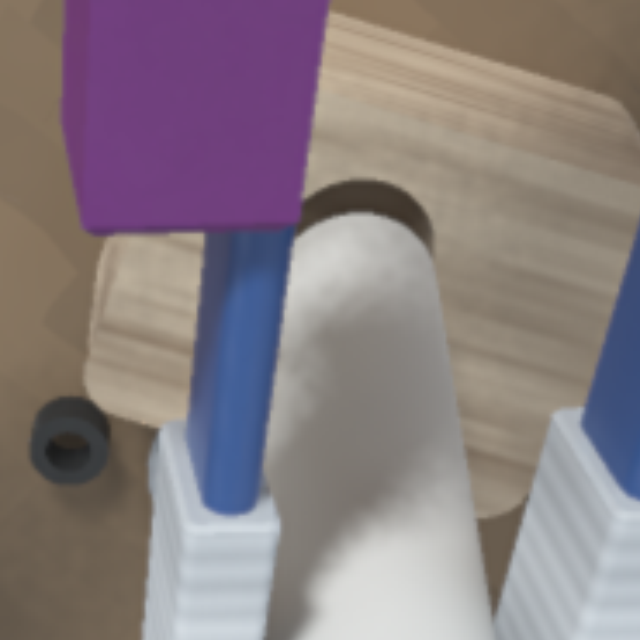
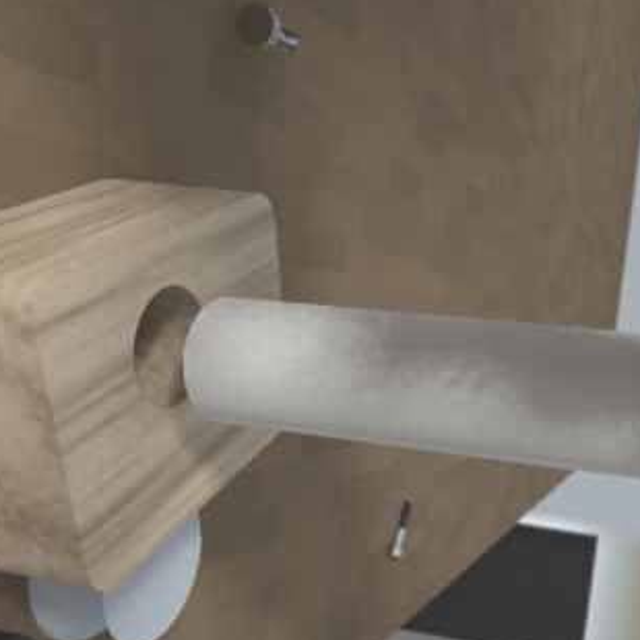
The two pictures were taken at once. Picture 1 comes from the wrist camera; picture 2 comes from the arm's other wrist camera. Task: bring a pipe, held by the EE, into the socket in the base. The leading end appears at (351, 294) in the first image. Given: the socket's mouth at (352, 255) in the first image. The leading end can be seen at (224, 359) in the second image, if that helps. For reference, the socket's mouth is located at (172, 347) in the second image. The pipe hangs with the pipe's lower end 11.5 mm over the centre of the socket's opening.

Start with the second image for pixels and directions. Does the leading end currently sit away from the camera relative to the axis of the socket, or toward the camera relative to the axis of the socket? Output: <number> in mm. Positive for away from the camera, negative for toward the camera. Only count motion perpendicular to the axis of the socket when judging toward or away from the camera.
-0.1

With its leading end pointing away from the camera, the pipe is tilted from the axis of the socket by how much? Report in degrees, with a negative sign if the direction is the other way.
6.0

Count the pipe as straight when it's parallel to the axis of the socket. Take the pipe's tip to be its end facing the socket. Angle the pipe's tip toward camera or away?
toward
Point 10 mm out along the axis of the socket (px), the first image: (357, 285)
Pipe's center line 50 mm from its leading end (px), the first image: (358, 448)
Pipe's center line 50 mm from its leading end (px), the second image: (464, 386)
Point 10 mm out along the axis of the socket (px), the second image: (218, 353)
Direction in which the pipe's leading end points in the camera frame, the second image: [-0.95, -0.11, 0.29]
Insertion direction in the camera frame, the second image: [-0.97, -0.14, 0.19]
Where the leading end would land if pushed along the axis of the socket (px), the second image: (171, 352)
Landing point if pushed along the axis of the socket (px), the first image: (346, 259)
